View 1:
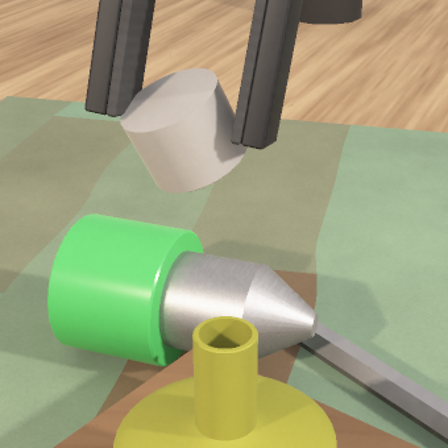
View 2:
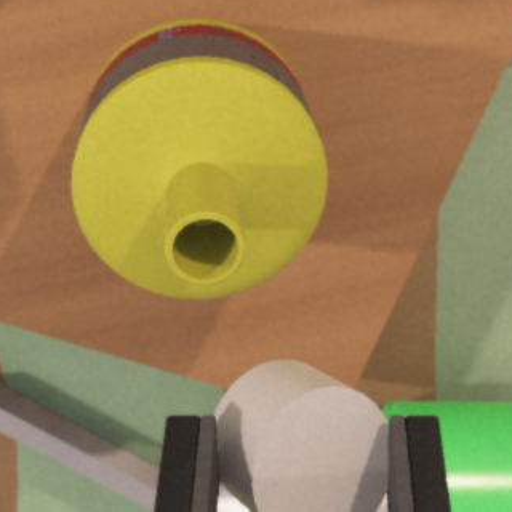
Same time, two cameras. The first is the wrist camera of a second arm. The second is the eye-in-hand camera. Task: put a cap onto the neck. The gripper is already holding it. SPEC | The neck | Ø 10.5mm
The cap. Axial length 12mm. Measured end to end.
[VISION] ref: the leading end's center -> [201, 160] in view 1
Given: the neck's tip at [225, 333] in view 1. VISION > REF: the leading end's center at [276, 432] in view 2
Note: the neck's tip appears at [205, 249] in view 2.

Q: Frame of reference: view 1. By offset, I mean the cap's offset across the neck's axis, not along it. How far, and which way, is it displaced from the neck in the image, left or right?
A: 3.5 mm left

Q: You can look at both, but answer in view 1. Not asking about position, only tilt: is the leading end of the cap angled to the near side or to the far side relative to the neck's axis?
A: far side

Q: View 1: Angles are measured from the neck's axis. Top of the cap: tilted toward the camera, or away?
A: Toward

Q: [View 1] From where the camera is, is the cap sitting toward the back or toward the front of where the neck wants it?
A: back

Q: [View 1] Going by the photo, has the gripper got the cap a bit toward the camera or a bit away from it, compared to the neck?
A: A bit away from the camera, 12.3 mm.

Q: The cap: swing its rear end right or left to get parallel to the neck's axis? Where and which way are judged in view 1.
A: right

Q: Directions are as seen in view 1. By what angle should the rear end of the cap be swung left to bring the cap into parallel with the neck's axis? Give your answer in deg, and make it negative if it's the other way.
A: -23
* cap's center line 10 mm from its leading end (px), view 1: [174, 110]
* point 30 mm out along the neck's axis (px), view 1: [224, 159]
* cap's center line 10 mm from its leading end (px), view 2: [316, 460]
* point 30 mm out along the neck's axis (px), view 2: [213, 378]
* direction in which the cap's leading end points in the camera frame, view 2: [-0.44, 0.01, 0.90]
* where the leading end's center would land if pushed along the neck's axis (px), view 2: [259, 320]
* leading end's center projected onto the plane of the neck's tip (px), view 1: [203, 293]

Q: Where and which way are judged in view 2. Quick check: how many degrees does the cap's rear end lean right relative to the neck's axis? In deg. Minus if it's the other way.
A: 21
